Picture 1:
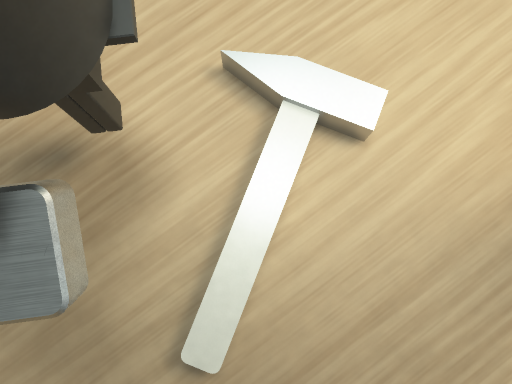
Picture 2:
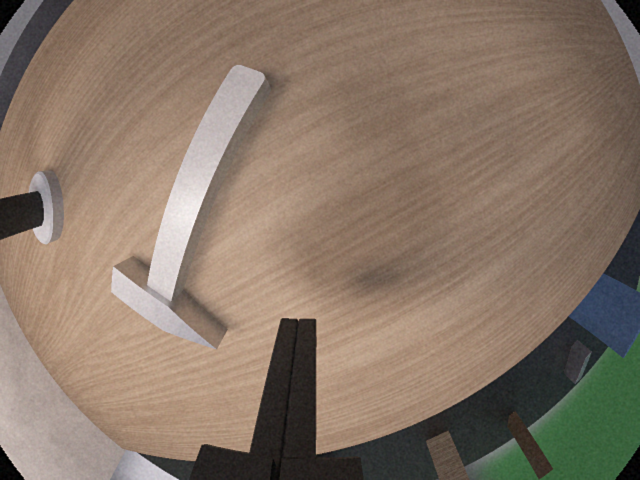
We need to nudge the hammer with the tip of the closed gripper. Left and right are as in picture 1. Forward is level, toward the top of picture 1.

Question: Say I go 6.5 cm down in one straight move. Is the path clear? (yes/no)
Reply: no
